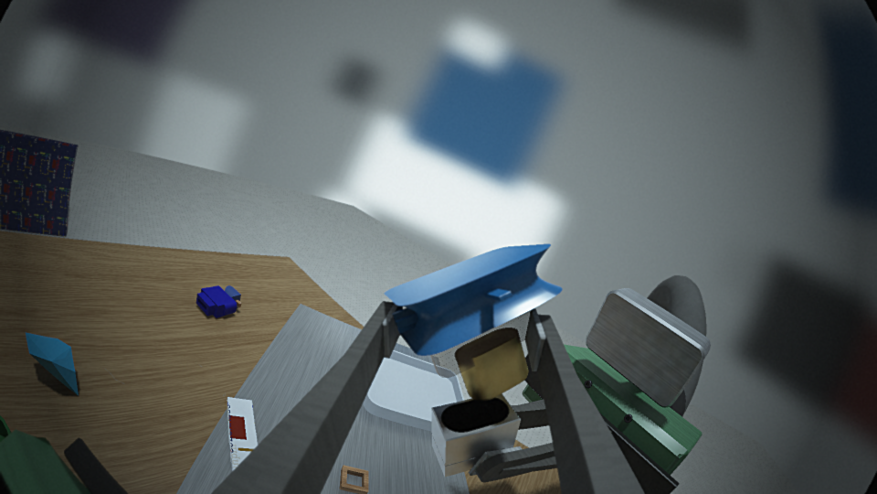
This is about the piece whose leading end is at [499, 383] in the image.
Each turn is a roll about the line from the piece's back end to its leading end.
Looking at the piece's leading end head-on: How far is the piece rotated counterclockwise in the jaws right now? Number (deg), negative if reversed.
-26
